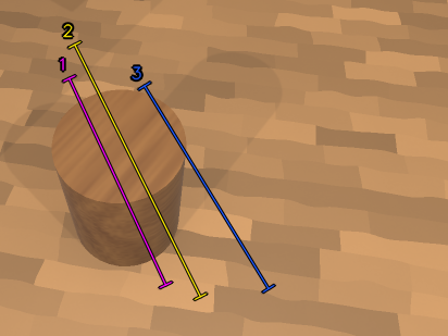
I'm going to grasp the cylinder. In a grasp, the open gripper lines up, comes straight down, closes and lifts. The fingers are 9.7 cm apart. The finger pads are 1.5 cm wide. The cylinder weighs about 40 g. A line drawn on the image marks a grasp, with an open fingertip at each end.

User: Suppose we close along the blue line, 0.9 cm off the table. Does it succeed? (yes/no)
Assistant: no
